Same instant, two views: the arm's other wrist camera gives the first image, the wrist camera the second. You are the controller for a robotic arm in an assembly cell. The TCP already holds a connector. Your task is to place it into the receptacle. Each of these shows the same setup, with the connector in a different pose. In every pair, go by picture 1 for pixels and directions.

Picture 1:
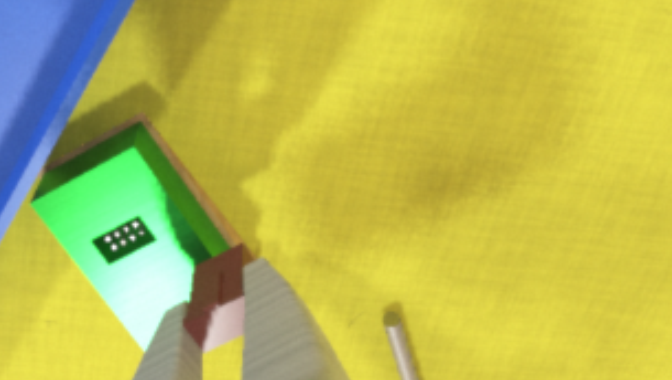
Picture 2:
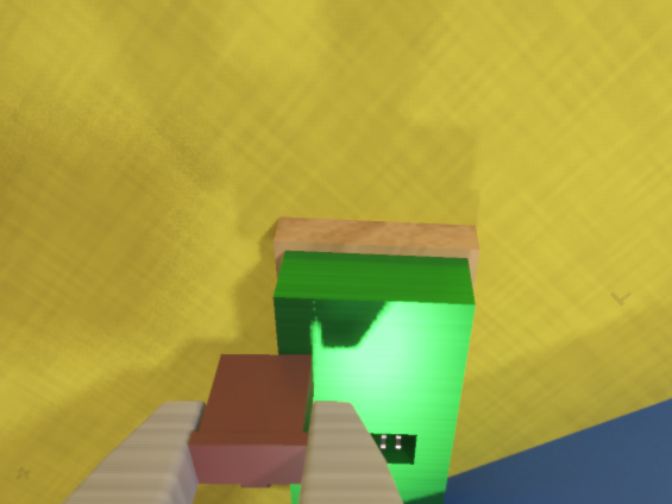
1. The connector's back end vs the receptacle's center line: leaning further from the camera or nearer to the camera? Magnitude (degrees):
0 degrees
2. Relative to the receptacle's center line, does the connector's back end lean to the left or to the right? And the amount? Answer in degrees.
1 degree left
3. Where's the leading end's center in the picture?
(226, 266)
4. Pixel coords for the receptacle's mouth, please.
(123, 240)
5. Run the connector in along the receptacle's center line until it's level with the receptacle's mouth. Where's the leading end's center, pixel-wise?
(226, 265)

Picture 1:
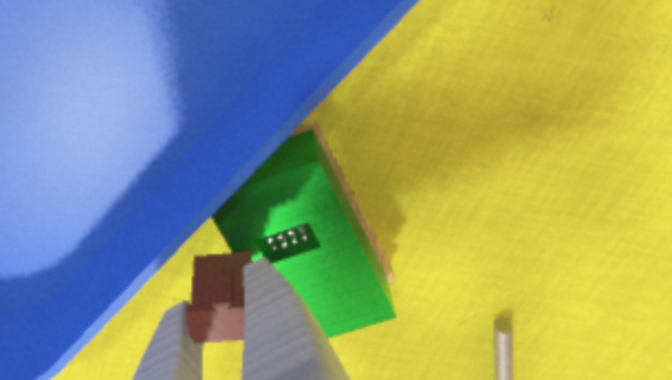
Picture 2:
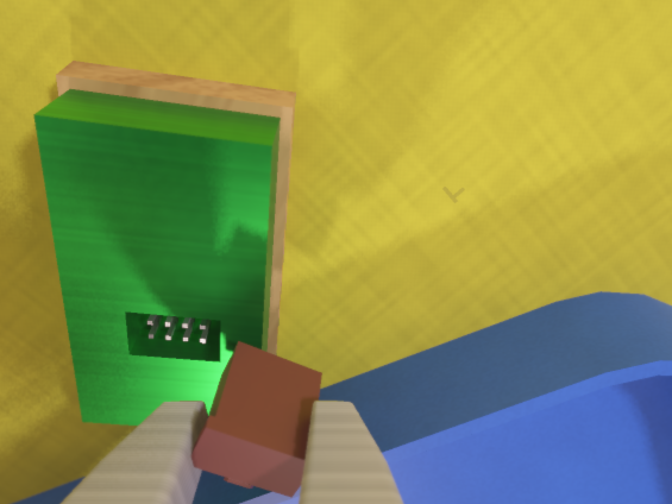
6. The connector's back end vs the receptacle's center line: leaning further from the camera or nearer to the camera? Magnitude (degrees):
5 degrees nearer
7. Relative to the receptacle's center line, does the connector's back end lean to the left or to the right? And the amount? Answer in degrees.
1 degree right
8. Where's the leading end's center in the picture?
(224, 266)
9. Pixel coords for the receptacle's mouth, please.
(287, 243)
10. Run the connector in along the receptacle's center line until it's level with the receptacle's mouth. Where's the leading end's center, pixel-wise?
(224, 256)

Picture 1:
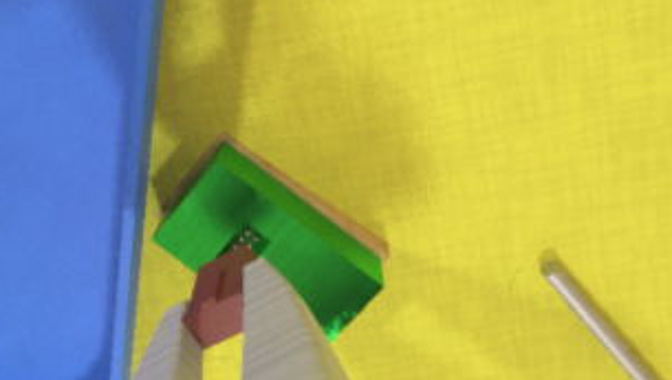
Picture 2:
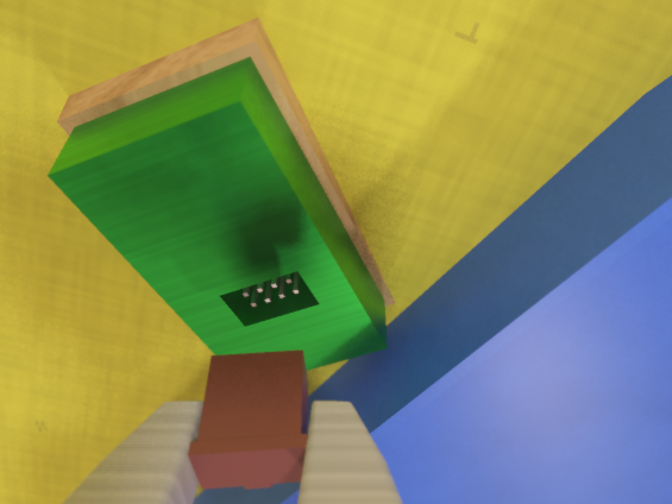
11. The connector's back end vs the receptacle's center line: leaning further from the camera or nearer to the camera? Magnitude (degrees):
3 degrees further
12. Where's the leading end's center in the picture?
(232, 267)
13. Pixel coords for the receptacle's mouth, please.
(242, 250)
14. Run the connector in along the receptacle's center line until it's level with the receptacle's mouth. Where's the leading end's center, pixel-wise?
(237, 239)

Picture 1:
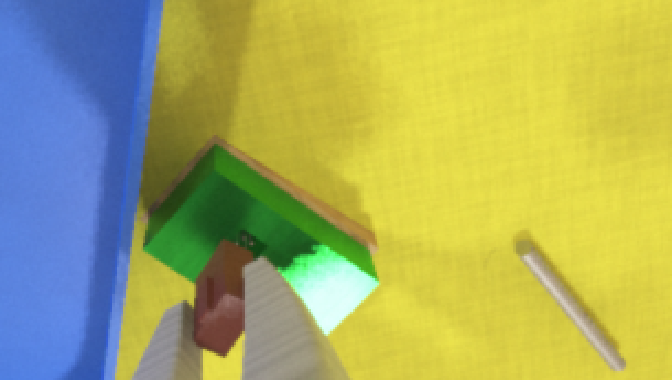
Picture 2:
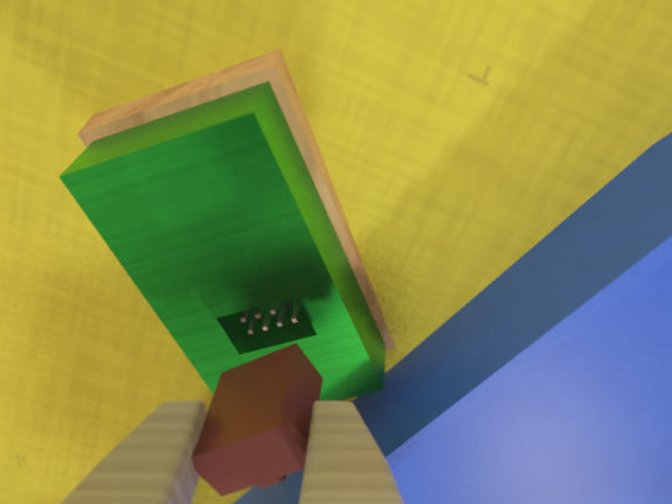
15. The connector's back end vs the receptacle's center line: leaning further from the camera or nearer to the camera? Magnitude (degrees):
1 degree further
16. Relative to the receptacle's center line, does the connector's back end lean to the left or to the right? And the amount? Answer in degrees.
2 degrees right
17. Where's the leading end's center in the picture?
(223, 265)
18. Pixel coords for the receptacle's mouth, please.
(237, 256)
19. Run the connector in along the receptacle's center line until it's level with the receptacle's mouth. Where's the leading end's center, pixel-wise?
(223, 246)

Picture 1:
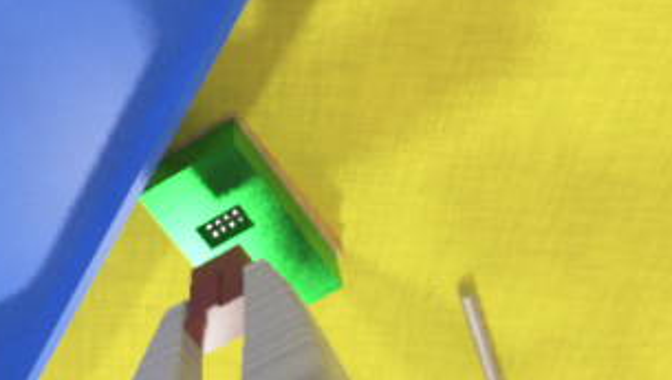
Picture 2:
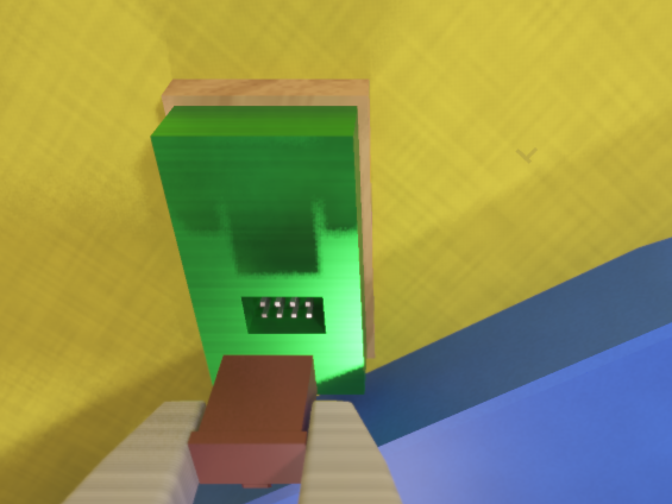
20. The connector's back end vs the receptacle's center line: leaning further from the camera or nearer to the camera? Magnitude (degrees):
0 degrees
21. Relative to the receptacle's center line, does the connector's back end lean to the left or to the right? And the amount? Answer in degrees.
0 degrees
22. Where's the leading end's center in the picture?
(224, 266)
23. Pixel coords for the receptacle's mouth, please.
(224, 227)
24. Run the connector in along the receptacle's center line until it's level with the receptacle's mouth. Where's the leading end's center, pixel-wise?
(224, 227)

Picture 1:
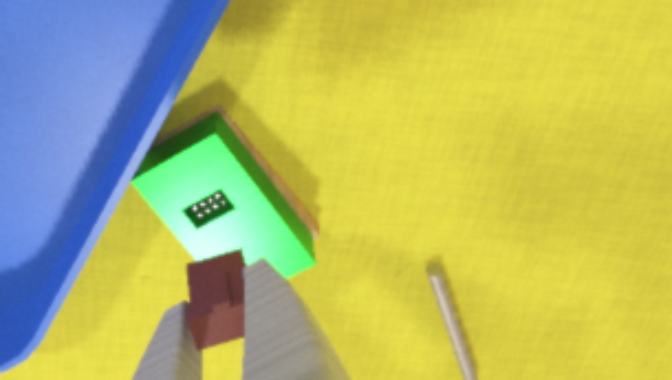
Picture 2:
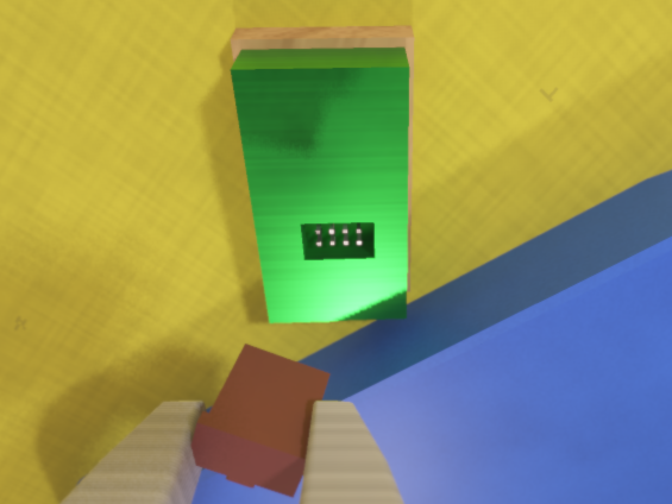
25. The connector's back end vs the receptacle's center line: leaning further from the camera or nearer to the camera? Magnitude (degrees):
4 degrees nearer
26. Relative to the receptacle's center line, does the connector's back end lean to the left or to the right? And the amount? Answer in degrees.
9 degrees right
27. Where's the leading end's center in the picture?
(217, 268)
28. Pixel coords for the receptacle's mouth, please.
(208, 209)
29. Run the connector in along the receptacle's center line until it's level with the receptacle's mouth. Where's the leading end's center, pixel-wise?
(223, 183)
